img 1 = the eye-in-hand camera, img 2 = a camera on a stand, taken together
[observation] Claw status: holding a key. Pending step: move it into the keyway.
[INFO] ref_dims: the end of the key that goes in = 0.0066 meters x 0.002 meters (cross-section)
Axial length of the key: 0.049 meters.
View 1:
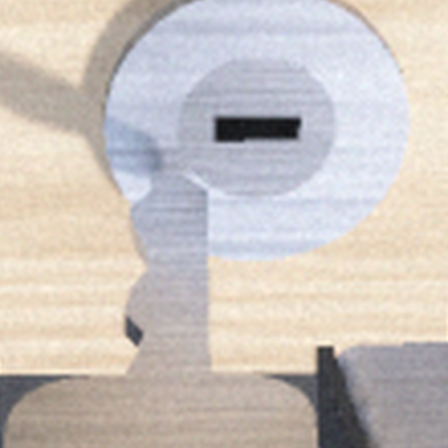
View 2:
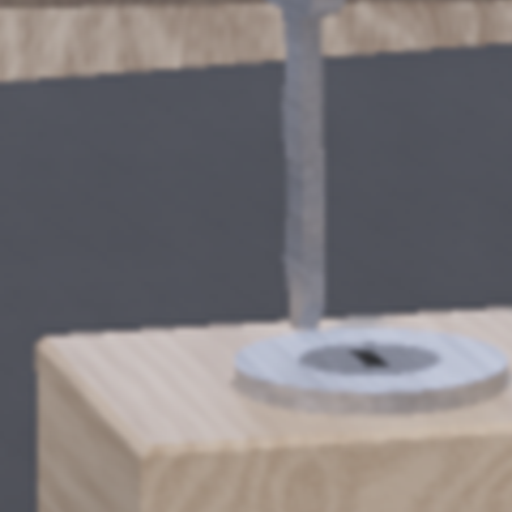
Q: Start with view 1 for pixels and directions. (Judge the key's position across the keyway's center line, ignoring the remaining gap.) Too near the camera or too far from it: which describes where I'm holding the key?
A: Too far from it.

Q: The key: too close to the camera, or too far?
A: Too far

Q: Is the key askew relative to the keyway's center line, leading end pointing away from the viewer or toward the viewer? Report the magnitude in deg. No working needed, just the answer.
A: 0°

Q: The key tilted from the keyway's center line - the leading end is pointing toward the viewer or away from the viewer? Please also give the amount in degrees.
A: 0°
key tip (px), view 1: [165, 183]
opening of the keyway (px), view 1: [257, 128]
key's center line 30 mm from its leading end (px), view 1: [162, 397]
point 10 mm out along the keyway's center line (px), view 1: [265, 188]
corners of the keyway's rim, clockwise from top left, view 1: [214, 116], [300, 116], [299, 140], [213, 141]
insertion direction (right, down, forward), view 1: [-0.05, -0.46, 0.89]
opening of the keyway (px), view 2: [370, 359]
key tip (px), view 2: [304, 328]
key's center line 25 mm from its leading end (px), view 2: [301, 57]
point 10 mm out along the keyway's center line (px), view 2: [370, 250]
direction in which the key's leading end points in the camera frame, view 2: [0.06, 0.97, 0.22]
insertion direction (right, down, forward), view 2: [0.05, 0.97, 0.24]
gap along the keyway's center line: 1.4 mm
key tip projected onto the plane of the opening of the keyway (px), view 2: [304, 343]
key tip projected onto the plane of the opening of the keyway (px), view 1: [164, 175]
